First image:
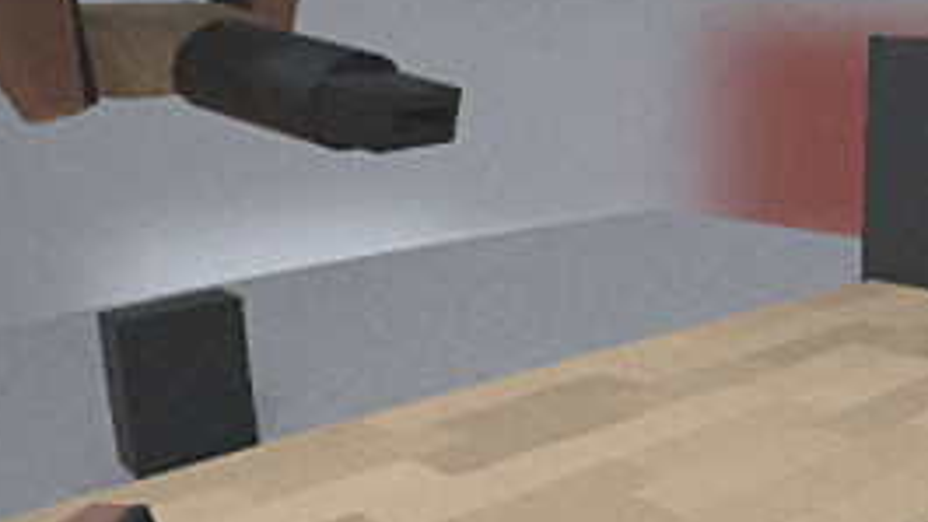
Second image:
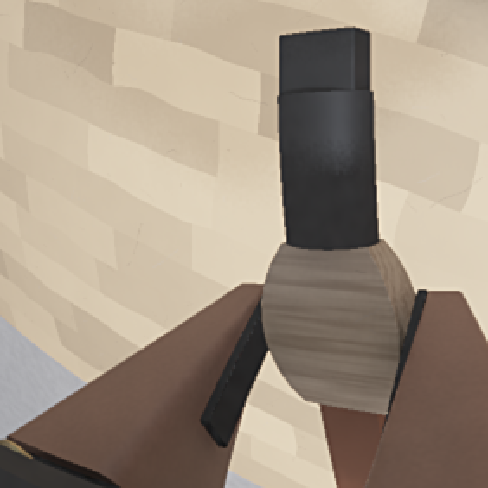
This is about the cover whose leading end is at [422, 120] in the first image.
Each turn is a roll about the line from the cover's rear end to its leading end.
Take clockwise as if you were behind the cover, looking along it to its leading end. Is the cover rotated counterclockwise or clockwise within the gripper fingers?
Counterclockwise
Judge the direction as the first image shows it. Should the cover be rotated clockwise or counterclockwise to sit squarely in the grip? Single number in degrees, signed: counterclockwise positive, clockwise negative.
6
